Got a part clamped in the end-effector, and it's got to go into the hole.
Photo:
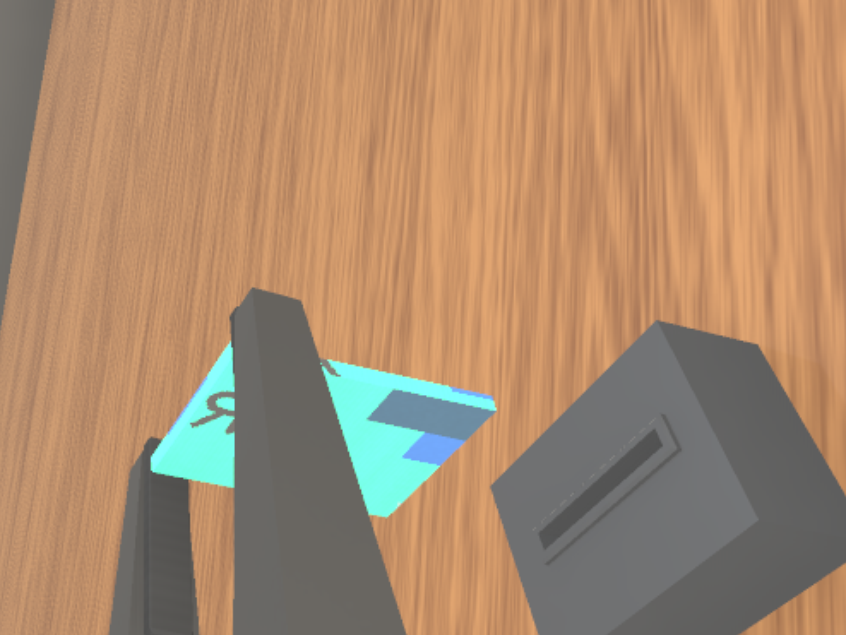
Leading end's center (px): [438, 460]
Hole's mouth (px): [596, 492]
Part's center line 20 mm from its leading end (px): [284, 428]
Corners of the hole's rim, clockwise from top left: [538, 533], [654, 427], [663, 445], [544, 550]
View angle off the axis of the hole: 52°
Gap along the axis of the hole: 27.9 mm
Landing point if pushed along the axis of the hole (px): [637, 501]
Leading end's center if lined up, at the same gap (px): [405, 452]
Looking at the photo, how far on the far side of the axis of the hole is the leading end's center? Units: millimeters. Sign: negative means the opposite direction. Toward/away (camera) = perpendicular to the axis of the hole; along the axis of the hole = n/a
-7.5
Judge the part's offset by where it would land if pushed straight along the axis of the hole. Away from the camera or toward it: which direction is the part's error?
Toward the camera.
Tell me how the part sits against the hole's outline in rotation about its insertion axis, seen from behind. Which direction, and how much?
Clockwise, 3 degrees
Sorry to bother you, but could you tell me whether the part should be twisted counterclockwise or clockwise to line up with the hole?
Counterclockwise
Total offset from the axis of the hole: 7.5 mm
